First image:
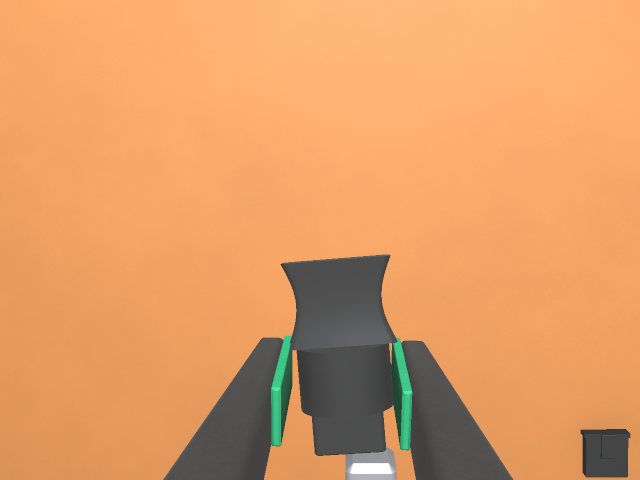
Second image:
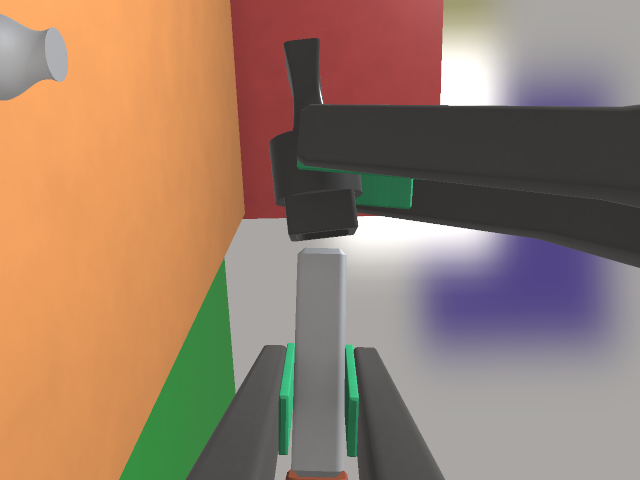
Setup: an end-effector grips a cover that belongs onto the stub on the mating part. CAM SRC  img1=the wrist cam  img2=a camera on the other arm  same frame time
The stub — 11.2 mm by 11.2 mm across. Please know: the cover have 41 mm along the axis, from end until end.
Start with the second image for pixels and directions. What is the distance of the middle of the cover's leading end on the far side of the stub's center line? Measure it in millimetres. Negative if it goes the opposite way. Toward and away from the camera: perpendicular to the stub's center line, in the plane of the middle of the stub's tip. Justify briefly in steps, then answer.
The second image: leading end at (323, 234), stub at (322, 250)
The first image: leading end at (350, 442), stub at (370, 454)
Let g be the gap along the axis, d the offset away from the second image's camera, and s the offset to the right in the second image
s ≈ 0.2 mm
In the second image it looks 3.7 mm out along the axis: 0.99 g - 0.16 d = 3.7
In the first image it looks -4.4 mm across the axis (right is positive): 1.0 d + 0.03 s = -4.4
Solving: g = 3.0 mm, d = -4.4 mm
Answer: -4.4

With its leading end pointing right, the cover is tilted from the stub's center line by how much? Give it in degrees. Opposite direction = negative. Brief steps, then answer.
Leading end at (323, 234)
30 mm back along its center line: (308, 108)
If it were straight, that would be at (326, 110)
The difference has a component of 17.6 px left
At about 4.25 px/mm, that's 17.6 / 4.25 = 4.1 mm
Its tail end leans asin(4.1 / 30) = 8° that way, so its leading end points right
Answer: +8

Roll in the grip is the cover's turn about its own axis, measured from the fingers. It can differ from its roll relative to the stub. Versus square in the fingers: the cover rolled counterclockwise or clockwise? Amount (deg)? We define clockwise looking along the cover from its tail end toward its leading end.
1° clockwise

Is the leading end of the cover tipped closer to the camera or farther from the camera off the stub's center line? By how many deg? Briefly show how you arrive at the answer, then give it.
Leading end at (323, 234)
30 mm back along its center line: (308, 108)
If it were straight, that would be at (326, 110)
The difference has a component of 3.2 px closer to the camera
At about 1.6 px/mm, that's 3.2 / 1.6 = 2.0 mm
Its tail end leans asin(2.0 / 30) = 4° that way, so its leading end points farther from the camera
Answer: 4° farther

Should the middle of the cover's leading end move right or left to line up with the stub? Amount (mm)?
0.2 mm left

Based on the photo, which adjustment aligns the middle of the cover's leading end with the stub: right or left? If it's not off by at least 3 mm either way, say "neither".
neither
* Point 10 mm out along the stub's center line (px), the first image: (369, 412)
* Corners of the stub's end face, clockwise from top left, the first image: (352, 446), (387, 446), (389, 463), (352, 463)
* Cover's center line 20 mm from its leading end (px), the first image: (343, 354)
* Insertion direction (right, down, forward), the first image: [0.02, 0.99, 0.15]
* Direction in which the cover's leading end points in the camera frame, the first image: [0.08, 1.00, 0.01]
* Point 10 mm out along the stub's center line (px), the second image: (323, 209)
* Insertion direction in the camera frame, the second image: [-0.02, 0.98, -0.17]
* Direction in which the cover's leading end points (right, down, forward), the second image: [0.11, 0.99, -0.11]
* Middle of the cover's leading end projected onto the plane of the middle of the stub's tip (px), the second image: (322, 247)
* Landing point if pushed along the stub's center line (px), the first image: (350, 454)

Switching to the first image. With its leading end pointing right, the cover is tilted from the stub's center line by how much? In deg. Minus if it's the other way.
+4

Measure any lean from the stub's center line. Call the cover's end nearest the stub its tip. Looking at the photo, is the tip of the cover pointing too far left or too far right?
It's pointing too far right.
